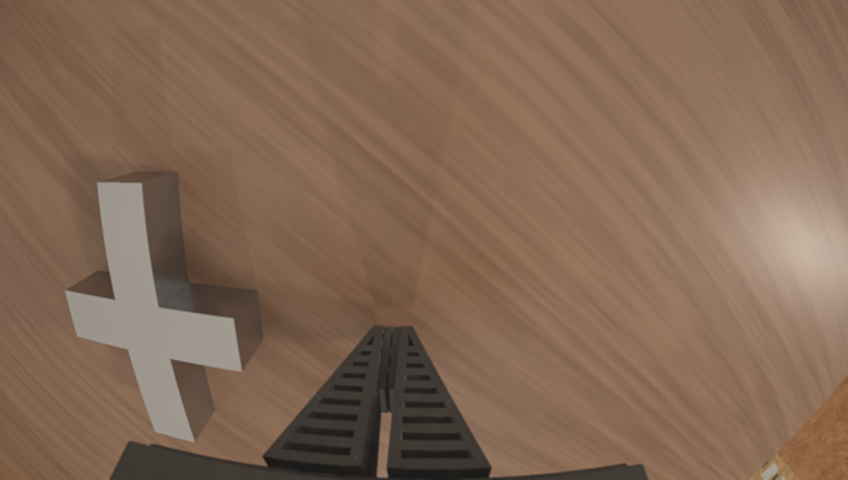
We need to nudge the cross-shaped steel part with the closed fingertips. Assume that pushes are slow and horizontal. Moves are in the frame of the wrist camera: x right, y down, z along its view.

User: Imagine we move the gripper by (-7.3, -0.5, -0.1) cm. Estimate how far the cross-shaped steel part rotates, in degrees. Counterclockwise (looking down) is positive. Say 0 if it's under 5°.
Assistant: 0
